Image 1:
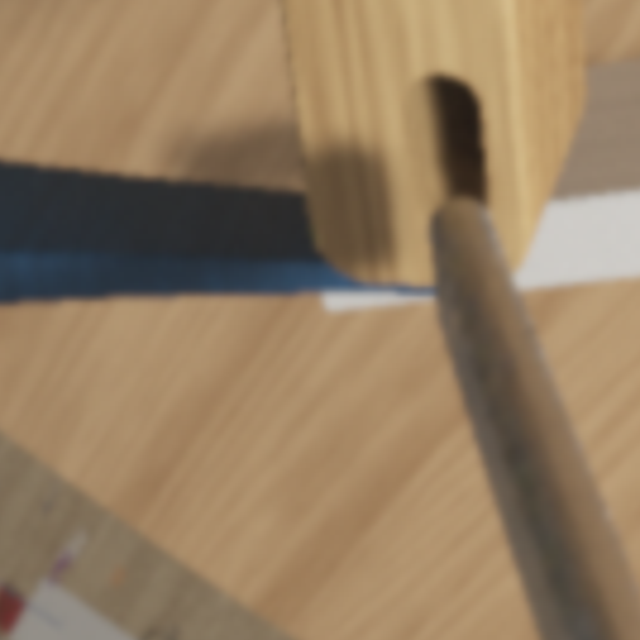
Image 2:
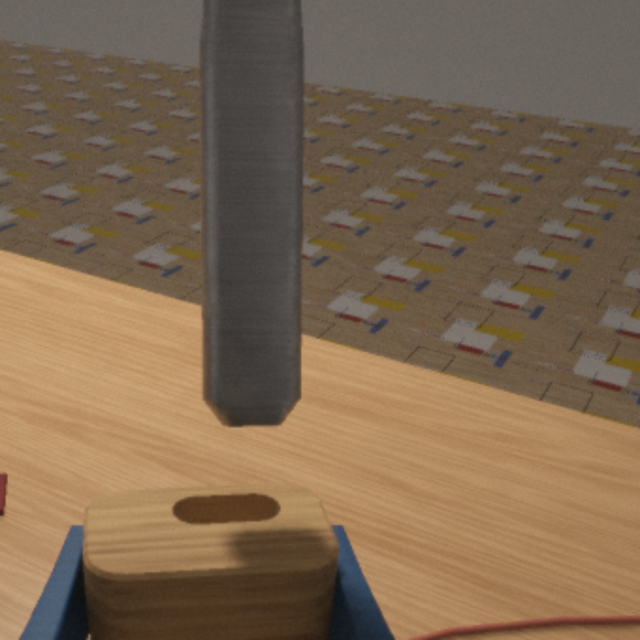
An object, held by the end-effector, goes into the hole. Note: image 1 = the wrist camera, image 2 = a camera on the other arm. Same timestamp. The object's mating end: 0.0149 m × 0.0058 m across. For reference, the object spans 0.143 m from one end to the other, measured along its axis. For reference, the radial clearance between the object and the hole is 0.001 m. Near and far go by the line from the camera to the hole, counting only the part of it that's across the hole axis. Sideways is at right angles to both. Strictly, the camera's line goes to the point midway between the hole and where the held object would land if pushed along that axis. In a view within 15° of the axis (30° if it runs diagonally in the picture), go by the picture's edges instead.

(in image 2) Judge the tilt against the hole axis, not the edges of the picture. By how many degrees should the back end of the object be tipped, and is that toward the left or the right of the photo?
2°, toward the right.
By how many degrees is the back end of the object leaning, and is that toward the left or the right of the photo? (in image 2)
2°, toward the left.
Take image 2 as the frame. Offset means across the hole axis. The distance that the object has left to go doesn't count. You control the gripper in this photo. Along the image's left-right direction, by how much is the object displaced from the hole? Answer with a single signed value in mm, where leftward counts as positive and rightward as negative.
-3.4 mm
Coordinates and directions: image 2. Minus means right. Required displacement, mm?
3.4 mm
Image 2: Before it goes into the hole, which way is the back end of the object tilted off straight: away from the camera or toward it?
The back end is tilted 22° away from the camera.
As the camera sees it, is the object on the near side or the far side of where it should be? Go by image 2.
the far side
